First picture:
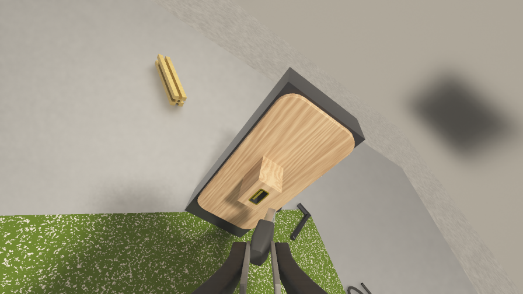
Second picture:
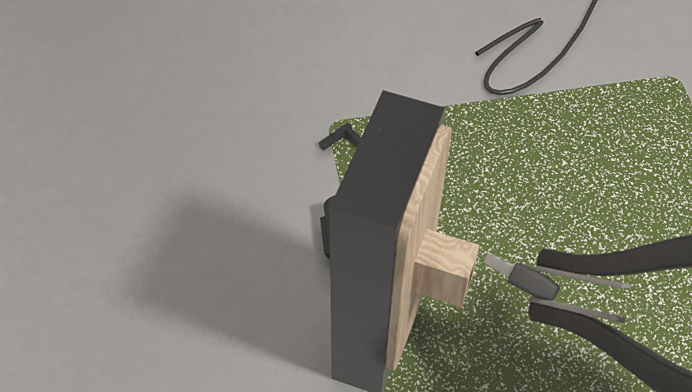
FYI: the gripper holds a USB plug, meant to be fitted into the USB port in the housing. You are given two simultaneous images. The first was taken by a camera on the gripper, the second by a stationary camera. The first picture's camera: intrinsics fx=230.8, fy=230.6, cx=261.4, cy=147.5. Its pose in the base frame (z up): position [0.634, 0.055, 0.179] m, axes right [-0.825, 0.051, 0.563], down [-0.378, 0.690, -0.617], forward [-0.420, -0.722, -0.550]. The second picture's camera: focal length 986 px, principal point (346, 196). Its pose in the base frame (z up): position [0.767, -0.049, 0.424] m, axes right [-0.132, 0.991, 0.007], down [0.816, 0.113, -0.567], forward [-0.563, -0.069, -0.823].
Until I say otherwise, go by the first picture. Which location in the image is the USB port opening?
(258, 196)
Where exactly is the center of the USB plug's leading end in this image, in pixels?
(271, 215)
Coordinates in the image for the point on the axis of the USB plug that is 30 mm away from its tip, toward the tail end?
(255, 257)
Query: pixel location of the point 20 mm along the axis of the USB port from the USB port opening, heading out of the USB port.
(253, 225)
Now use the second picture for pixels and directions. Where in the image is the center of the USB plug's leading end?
(488, 258)
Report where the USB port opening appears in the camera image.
(470, 276)
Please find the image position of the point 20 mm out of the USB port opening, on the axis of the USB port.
(519, 292)
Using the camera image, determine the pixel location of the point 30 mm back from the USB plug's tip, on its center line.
(555, 293)
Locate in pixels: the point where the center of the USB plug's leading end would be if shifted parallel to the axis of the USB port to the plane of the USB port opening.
(478, 255)
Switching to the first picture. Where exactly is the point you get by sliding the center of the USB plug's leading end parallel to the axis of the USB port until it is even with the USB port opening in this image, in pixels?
(272, 210)
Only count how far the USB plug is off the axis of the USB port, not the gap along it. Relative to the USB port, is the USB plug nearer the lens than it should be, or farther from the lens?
Farther
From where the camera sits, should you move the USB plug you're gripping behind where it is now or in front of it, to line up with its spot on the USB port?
In front
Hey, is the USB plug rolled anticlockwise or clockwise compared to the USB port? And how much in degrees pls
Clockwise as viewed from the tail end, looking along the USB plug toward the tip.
Anticlockwise, 34°
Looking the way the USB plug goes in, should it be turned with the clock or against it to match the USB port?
With it
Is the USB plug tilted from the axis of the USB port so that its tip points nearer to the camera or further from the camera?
Further
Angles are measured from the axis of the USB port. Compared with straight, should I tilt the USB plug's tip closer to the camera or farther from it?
Closer to the camera.
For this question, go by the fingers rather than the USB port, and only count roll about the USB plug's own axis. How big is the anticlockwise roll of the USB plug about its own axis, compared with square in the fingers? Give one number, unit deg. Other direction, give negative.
-2
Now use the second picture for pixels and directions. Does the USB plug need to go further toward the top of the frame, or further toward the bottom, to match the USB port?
Further toward the bottom
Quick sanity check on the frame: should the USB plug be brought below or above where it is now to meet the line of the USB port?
Below
